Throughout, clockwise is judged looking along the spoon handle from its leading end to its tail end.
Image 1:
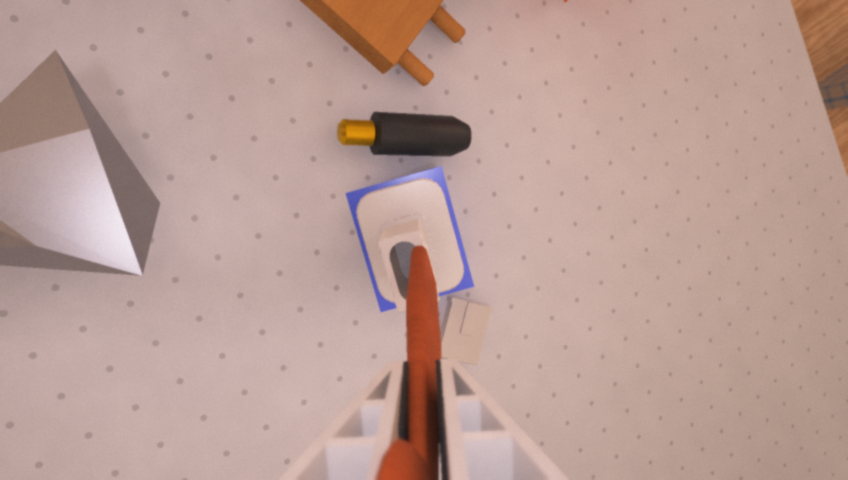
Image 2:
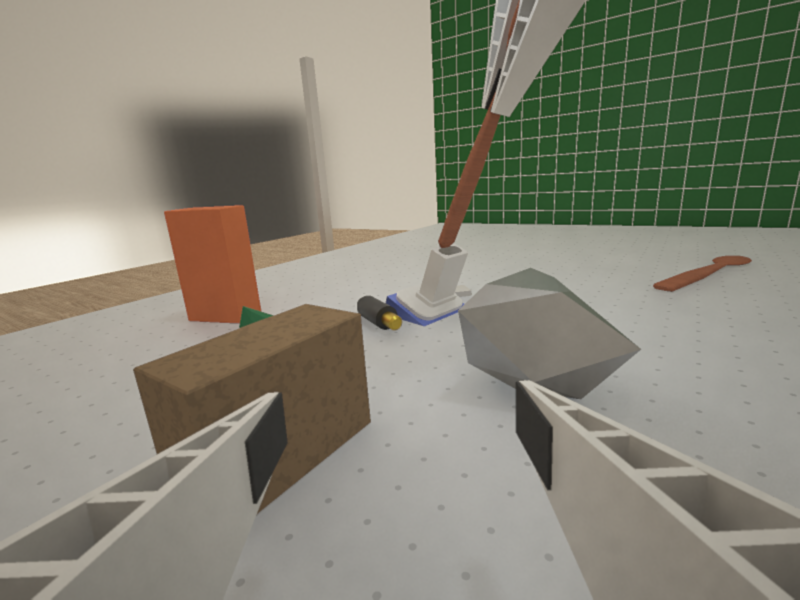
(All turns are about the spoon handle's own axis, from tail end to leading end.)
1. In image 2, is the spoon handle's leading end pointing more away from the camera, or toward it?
Away

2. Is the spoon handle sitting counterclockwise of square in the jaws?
No
